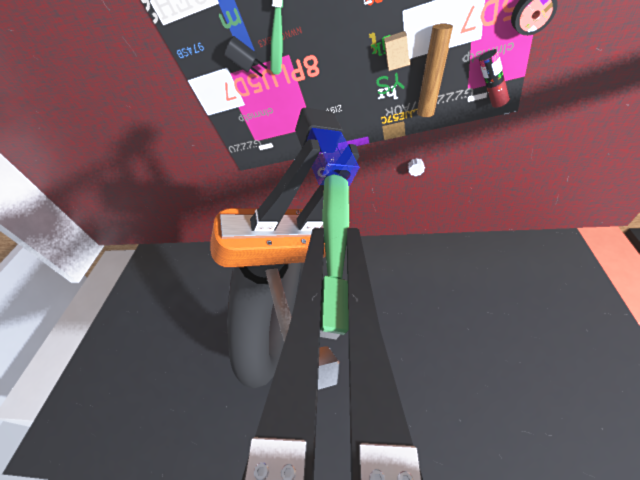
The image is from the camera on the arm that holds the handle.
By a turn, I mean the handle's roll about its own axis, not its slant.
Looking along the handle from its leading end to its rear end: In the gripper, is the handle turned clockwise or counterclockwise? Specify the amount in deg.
18 degrees counterclockwise
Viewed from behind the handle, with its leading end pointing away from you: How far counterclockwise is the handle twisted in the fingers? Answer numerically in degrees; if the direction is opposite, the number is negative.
-18
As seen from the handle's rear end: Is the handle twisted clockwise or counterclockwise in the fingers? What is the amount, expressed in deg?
18 degrees clockwise
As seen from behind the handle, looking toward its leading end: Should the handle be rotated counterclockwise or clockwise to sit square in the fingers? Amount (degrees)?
18 degrees counterclockwise
